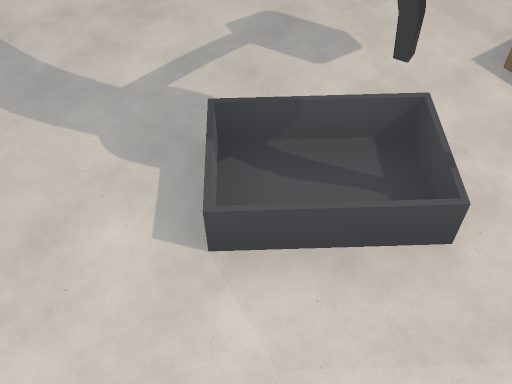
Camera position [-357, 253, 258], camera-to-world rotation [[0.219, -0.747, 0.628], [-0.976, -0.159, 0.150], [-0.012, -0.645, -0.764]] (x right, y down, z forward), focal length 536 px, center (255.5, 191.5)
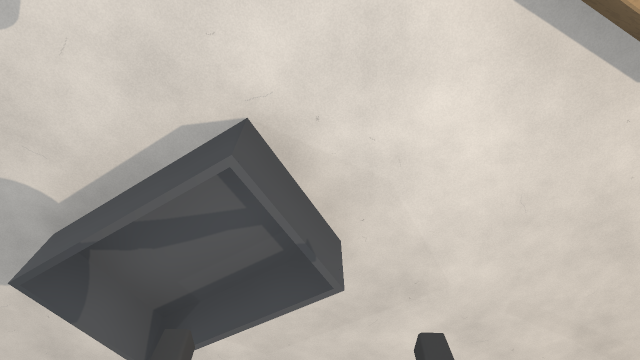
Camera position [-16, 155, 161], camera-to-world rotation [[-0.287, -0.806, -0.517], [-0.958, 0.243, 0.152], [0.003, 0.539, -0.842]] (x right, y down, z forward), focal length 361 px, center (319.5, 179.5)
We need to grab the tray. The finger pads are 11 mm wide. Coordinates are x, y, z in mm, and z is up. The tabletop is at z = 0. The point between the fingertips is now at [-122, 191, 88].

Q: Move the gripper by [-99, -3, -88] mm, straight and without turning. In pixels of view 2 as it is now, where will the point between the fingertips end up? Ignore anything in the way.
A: [357, 306]

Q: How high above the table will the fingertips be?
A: 0 mm

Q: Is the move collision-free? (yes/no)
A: no

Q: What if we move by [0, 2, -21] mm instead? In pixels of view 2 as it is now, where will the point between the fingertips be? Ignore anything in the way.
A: [302, 292]

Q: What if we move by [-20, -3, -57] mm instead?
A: [327, 258]

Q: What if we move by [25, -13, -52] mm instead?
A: [321, 186]

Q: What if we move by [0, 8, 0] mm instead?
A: [283, 345]
